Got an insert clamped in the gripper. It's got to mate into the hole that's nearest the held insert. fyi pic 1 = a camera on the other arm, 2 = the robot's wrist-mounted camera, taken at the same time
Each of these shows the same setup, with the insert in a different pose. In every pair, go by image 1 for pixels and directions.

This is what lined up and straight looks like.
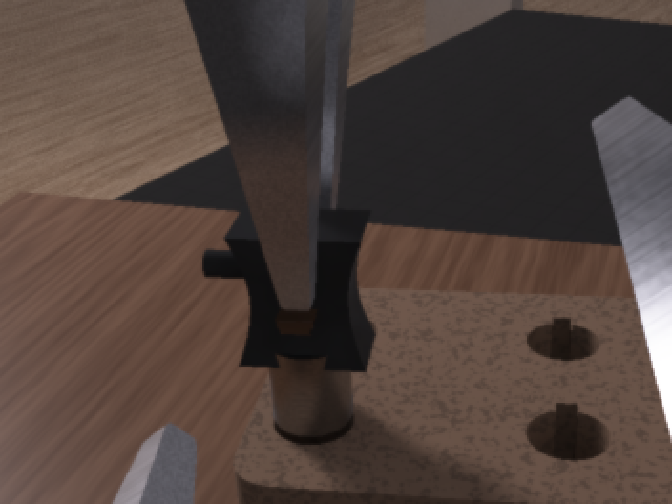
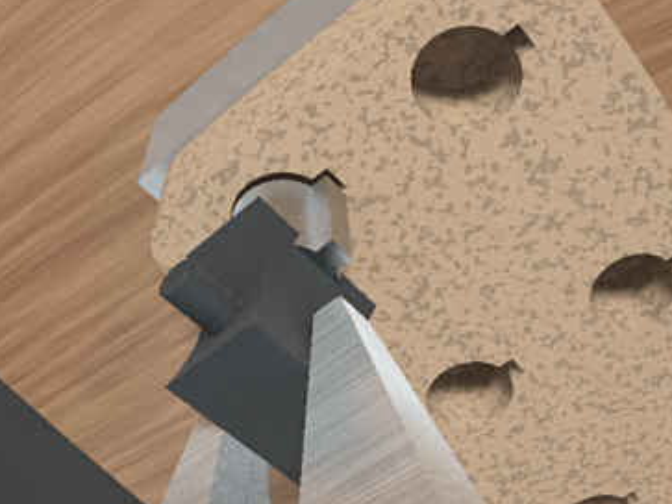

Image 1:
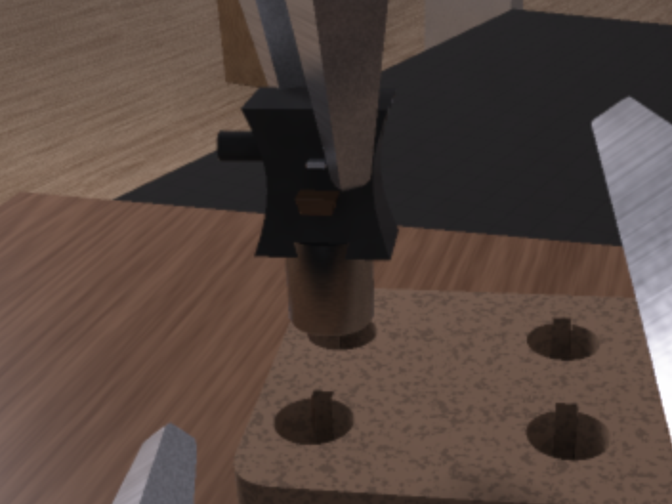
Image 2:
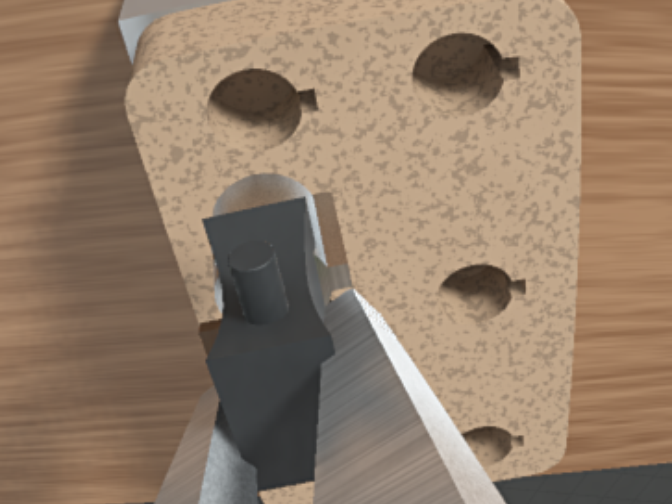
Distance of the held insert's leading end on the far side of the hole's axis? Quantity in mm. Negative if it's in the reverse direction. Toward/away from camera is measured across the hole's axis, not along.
-1.1
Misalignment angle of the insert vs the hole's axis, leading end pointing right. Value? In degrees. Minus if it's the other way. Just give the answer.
-0.4
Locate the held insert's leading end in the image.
(332, 317)
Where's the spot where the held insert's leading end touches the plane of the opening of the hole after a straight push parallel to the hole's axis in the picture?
(338, 421)

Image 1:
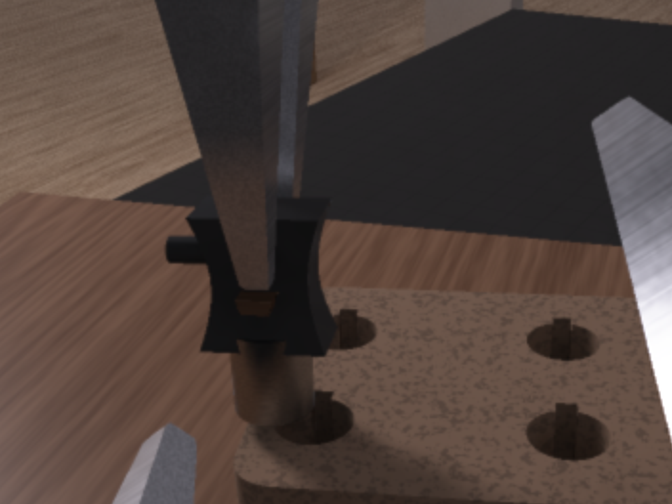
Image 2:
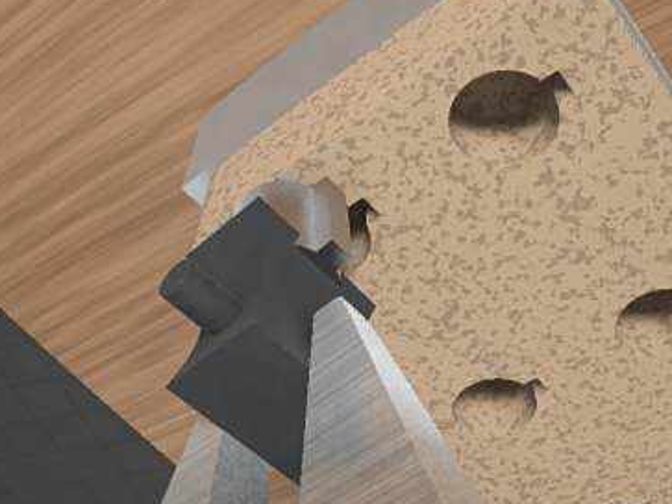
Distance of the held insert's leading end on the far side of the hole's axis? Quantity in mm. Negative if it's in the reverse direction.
1.5
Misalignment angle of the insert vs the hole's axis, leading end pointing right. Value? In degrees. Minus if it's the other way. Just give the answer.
-1.1
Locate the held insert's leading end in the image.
(275, 407)
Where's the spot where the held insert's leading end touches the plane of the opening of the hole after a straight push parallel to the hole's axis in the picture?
(276, 419)
